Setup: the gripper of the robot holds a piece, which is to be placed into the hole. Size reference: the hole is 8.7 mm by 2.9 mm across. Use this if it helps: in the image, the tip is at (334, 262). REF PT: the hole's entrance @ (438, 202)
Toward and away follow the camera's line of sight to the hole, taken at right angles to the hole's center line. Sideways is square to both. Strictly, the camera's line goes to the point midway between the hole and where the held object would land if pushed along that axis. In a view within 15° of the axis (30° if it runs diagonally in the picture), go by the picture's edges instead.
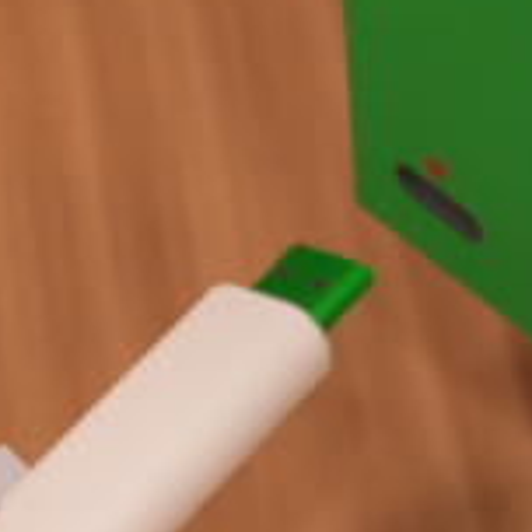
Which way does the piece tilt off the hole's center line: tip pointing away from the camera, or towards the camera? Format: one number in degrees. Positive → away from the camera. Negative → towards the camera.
3

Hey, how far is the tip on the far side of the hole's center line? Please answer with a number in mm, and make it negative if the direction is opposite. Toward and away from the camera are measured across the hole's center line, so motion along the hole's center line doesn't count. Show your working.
Tip at (334, 262), hole at (438, 202)
Gap along the axis ≈ 10.2 mm
Pushed straight in, it lands at (432, 185)
Its miss has a component of 6.1 px towards the camera
Scale that way ≈ 5.78 px/mm
Offset = 6.1 / 5.78 = 1.1 mm
=> -1.1

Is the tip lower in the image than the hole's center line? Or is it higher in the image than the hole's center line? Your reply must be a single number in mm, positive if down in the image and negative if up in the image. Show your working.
Tip at (334, 262), hole at (438, 202)
Gap along the axis ≈ 10.2 mm
Pushed straight in, it lands at (432, 185)
Its miss has a component of 17.4 px up in the image
Scale that way ≈ 13.16 px/mm
Offset = 17.4 / 13.16 = 1.3 mm
=> -1.3

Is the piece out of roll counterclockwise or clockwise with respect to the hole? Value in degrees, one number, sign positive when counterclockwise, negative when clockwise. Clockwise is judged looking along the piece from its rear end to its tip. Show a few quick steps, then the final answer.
Across its tip, its midline runs from (329, 249) to (340, 274)
Matched to the hole, that would run from (333, 251) to (335, 272)
So it's rolled about 20° counterclockwise
=> 20

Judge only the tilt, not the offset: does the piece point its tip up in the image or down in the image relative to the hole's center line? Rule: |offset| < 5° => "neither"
up

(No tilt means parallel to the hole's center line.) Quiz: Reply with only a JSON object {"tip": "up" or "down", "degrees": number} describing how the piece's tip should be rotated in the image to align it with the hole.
{"tip": "down", "degrees": 7}
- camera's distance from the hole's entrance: 24.5 cm
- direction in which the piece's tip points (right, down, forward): [0.58, -0.60, 0.55]
